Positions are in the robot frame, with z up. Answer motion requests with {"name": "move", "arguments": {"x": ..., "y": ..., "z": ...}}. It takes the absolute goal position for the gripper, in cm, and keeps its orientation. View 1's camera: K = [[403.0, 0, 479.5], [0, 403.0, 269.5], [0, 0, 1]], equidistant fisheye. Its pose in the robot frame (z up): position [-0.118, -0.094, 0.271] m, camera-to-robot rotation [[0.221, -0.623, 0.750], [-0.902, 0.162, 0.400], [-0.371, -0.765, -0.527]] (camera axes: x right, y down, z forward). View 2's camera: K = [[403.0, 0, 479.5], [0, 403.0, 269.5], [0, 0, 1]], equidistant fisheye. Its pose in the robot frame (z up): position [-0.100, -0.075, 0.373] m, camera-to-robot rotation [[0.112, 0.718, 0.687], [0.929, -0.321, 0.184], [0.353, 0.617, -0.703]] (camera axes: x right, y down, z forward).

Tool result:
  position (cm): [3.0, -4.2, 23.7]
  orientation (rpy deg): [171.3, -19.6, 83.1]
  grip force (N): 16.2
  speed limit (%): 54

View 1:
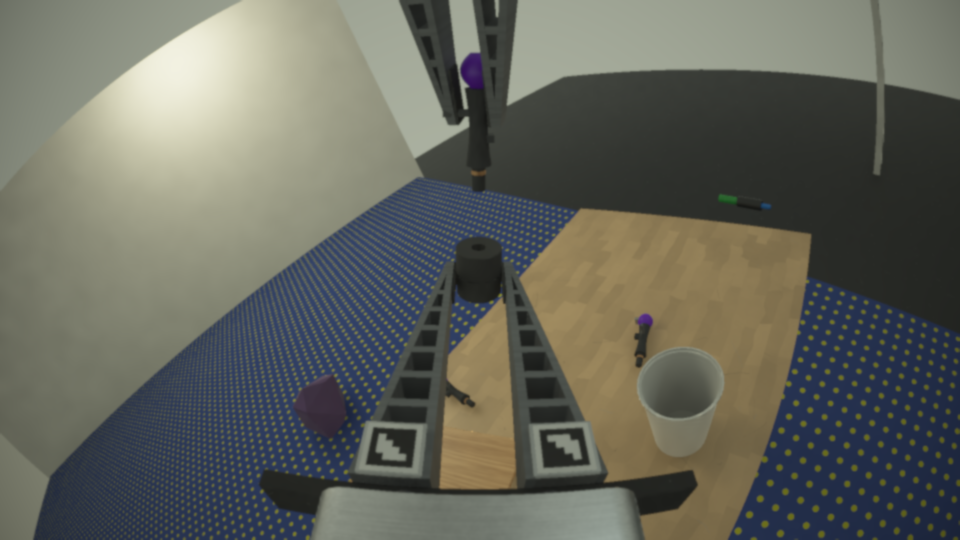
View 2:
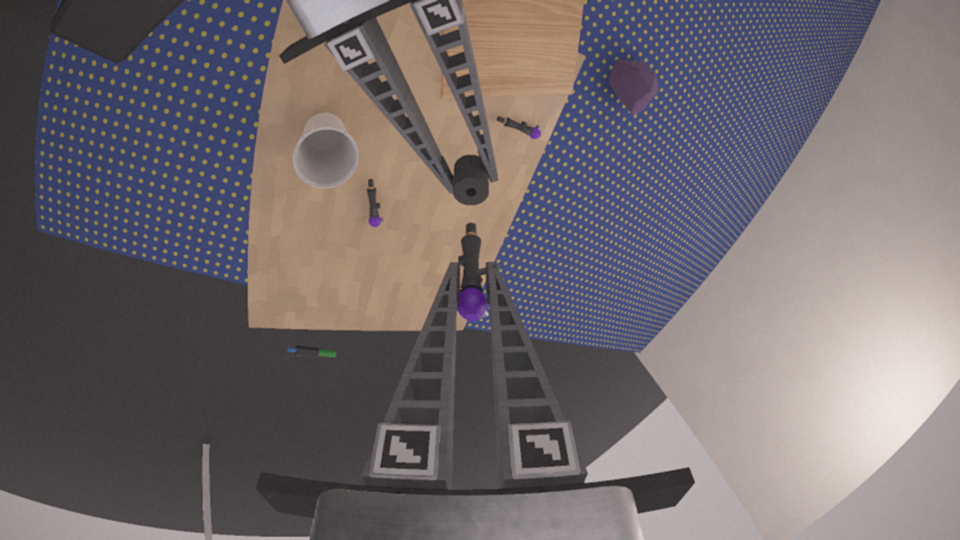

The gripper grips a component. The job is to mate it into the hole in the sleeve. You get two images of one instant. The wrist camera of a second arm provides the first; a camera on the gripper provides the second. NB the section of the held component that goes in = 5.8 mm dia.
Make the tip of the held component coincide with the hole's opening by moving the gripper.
{"name": "move", "arguments": {"x": 2.7, "y": -3.3, "z": 21.2}}

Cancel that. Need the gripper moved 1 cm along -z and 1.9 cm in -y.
{"name": "move", "arguments": {"x": 3.0, "y": -6.1, "z": 22.7}}
